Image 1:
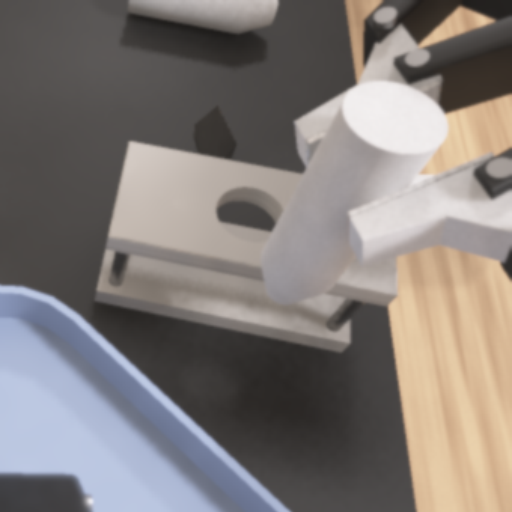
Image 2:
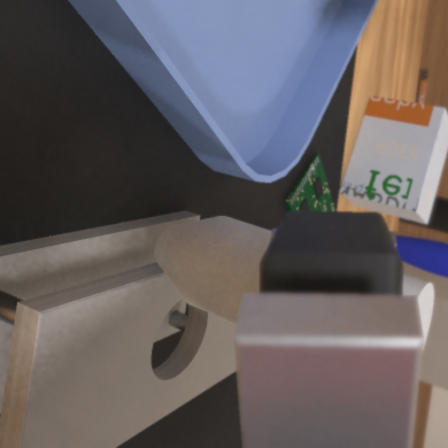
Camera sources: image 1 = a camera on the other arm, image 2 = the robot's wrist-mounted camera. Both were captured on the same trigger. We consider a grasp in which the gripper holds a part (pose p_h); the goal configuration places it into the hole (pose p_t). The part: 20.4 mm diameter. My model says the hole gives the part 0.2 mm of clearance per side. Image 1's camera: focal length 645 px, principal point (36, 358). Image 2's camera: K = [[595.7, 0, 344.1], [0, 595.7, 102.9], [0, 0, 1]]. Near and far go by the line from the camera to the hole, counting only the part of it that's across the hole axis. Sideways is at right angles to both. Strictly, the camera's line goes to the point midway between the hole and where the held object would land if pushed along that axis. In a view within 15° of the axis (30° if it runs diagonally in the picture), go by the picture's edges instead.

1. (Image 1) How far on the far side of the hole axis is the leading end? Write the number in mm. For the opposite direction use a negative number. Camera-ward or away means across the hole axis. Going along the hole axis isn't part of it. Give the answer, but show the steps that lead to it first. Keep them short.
Image 1: leading end at (282, 291), hole at (250, 214)
Image 2: leading end at (168, 244), hole at (181, 336)
Let g be the gap along the axis, d the offset away from image 1's camera, and s the offset to the right in image 1
s ≈ 18.9 mm
In image 1 it looks -15.6 mm out along the axis: 0.68 g + 0.73 d - 0.05 s = -15.6
In image 2 it looks -17.0 mm across the axis (down is positive): 0.99 d + 0.17 s = -17.0
Solving: g = 0.4 mm, d = -20.4 mm
So: -20.4

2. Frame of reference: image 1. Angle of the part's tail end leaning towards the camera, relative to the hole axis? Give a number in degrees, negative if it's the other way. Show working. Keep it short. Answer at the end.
If it were straight, the part would be seen about 39° from end-on
It's seen about 40° from end-on
Its tail end leans 40 - 39 = 1° further from the camera, so its leading end points nearer to the camera
So: -1
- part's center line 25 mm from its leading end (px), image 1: (319, 234)
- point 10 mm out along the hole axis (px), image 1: (262, 191)
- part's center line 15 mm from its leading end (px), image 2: (220, 263)
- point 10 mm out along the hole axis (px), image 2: (213, 349)
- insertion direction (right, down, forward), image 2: [-0.90, -0.16, 0.41]
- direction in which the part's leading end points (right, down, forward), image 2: [-0.90, -0.19, 0.40]
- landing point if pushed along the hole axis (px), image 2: (167, 244)
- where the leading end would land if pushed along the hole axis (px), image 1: (282, 291)
